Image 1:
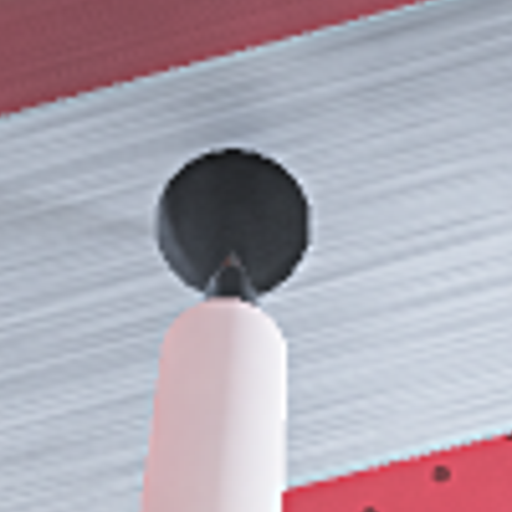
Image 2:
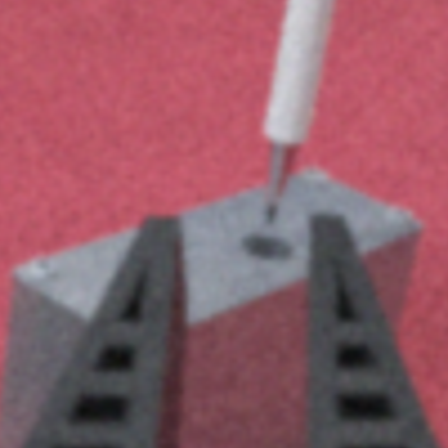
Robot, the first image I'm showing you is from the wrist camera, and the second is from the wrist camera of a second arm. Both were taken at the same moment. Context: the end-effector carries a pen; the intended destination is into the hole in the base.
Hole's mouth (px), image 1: (233, 225)
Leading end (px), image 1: (232, 259)
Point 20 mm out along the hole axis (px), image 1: (227, 307)
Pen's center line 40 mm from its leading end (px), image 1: (217, 441)
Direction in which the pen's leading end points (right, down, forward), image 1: [0.02, -0.48, 0.88]
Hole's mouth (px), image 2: (268, 247)
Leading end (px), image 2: (269, 225)
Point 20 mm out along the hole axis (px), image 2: (282, 170)
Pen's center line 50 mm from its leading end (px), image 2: (308, 23)
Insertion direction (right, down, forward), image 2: [-0.17, 0.89, 0.41]
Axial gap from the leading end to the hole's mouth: 5 mm
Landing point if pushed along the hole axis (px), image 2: (265, 245)
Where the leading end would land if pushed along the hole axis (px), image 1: (234, 238)

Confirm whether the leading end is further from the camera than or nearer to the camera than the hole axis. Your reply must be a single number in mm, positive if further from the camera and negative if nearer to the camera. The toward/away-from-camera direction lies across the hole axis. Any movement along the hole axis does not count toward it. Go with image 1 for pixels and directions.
+1

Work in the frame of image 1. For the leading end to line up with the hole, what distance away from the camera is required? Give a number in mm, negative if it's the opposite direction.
-1

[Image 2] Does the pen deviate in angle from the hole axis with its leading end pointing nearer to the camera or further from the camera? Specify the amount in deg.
0°
